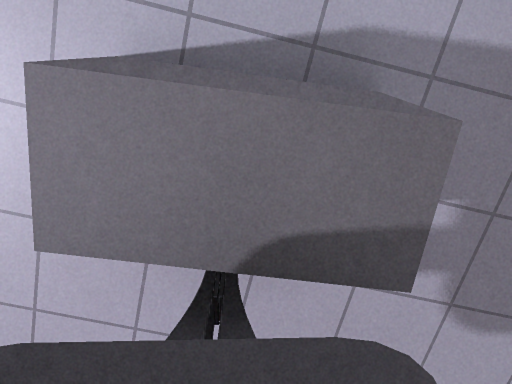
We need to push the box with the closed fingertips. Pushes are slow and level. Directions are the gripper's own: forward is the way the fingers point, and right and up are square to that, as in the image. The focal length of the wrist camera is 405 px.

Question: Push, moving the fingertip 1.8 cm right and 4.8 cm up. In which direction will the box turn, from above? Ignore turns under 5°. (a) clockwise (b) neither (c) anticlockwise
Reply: c

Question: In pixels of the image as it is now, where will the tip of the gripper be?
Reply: (284, 112)

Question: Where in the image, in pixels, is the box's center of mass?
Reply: (240, 156)

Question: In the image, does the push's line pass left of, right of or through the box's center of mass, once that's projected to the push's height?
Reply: Right of it

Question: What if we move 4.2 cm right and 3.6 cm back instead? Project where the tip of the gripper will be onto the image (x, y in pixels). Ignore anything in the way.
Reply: (412, 370)
